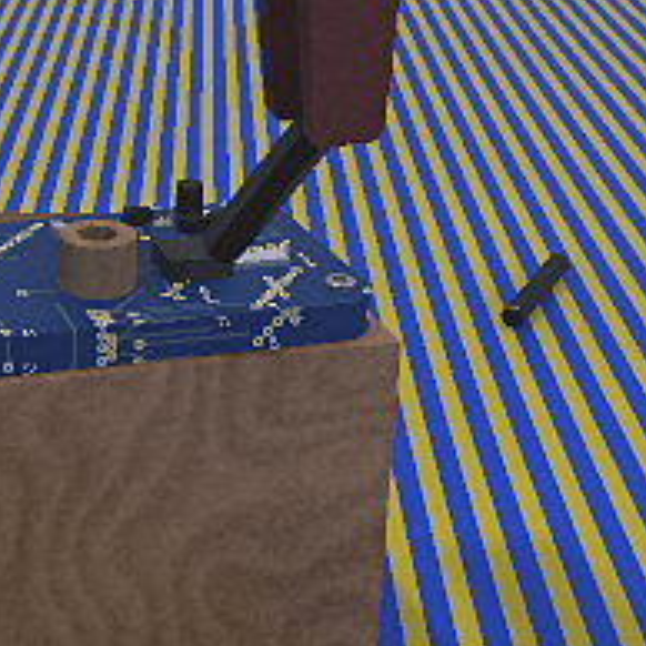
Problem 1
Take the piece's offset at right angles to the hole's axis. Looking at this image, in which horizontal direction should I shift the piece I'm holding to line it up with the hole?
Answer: To the left.
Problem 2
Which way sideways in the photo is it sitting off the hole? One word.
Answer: right
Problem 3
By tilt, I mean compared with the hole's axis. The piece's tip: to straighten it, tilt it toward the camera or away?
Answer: Toward, by 21°.
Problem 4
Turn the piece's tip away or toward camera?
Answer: toward
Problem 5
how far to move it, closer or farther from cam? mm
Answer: farther, 9.3 mm
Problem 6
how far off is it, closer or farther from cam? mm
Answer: closer, 9.3 mm
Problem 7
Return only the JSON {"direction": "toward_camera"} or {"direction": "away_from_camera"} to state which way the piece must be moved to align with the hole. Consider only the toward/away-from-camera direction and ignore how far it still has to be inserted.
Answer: {"direction": "away_from_camera"}
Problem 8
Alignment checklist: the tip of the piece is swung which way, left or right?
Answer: left
